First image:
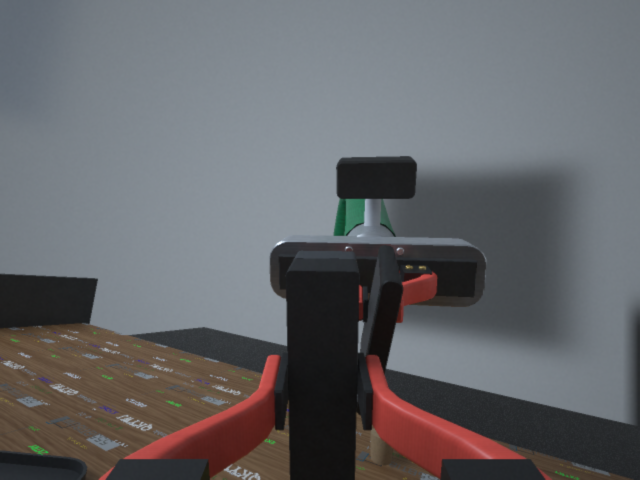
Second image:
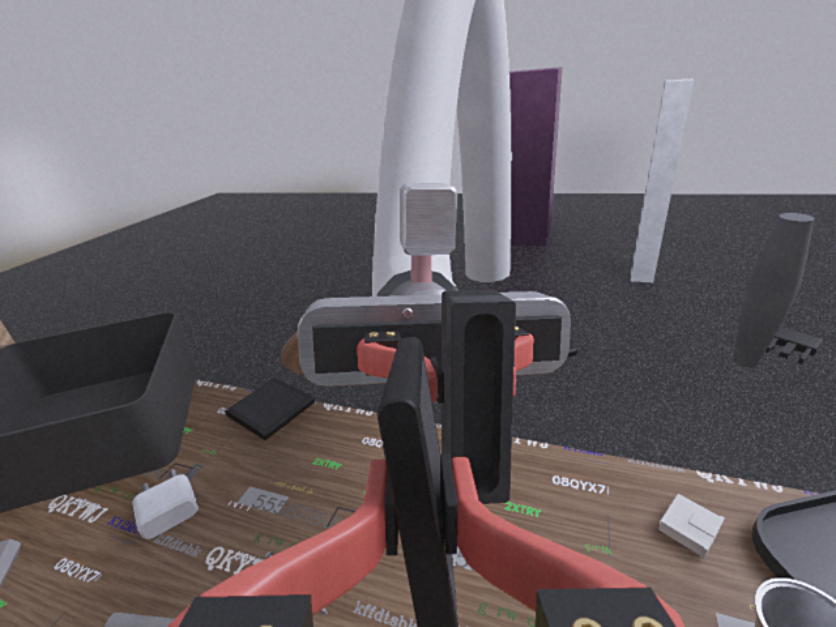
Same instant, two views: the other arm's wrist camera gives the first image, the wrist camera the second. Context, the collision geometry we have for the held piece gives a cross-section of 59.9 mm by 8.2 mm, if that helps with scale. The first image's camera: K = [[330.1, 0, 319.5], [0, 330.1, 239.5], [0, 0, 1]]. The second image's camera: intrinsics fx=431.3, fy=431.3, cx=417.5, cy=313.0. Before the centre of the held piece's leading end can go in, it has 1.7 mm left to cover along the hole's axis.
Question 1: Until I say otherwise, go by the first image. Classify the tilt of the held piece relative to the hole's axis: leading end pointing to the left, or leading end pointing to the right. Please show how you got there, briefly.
Leading end at (378, 353)
50 mm back along its center line: (377, 301)
If it were straight, that would be at (367, 304)
The difference has a component of 9.5 px to the right
At about 1.9 px/mm, that's 9.5 / 1.9 = 5.0 mm
Its tail end leans asin(5.0 / 50) = 6° that way, so its leading end points to the left
So: Left
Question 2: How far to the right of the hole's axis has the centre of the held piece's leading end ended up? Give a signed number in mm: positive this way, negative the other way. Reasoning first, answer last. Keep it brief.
Leading end at (378, 353), hole at (325, 344)
Gap along the axis ≈ 1.7 mm
Pushed straight in, it lands at (378, 355)
Its miss has a component of 52.2 px to the right
Scale that way ≈ 2.64 px/mm
Offset = 52.2 / 2.64 = 19.8 mm
So: 19.8
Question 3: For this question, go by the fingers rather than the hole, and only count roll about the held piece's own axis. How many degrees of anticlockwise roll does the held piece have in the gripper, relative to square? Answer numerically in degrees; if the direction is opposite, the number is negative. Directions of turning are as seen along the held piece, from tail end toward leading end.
9
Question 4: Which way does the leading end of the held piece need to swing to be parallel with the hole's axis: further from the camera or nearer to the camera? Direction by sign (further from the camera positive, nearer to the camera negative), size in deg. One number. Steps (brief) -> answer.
Leading end at (378, 353)
50 mm back along its center line: (377, 301)
If it were straight, that would be at (367, 304)
The difference has a component of 2.1 px nearer to the camera
At about 1.78 px/mm, that's 2.1 / 1.78 = 1.2 mm
Its tail end leans asin(1.2 / 50) = 1° that way, so its leading end points further from the camera
So: -1
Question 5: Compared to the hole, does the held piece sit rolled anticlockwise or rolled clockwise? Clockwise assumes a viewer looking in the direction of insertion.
Anticlockwise
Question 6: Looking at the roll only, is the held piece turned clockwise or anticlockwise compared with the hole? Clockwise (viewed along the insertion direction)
Anticlockwise
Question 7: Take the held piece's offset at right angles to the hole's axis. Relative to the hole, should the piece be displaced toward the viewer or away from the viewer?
Toward the viewer
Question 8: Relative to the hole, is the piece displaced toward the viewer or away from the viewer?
Away from the viewer
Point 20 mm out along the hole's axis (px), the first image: (327, 321)
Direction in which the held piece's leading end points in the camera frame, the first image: [-0.16, 0.22, -0.96]
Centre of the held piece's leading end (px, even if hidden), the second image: (423, 424)
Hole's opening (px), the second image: (482, 408)
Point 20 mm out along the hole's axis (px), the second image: (497, 436)
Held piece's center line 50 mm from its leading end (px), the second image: (420, 520)
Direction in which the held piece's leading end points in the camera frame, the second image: [0.02, -0.16, 0.99]
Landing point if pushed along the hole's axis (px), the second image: (422, 422)
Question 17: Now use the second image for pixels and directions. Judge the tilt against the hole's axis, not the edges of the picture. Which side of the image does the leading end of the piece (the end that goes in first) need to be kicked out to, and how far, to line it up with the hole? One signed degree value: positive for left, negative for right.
5°
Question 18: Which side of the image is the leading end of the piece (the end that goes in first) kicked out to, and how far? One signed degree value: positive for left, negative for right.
-5°
